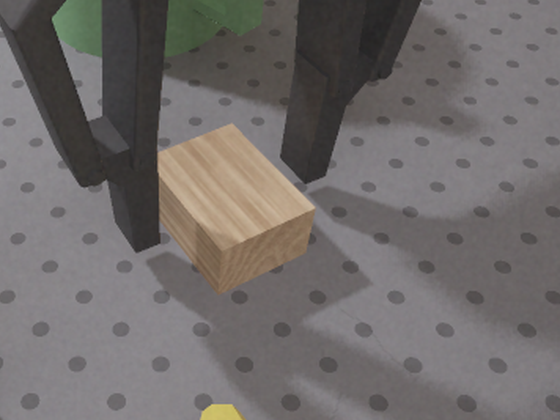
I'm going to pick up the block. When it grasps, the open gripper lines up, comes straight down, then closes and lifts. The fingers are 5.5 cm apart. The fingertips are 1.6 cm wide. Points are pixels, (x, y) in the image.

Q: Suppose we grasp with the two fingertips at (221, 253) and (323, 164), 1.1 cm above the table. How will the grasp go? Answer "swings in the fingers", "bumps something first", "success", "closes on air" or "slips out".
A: bumps something first
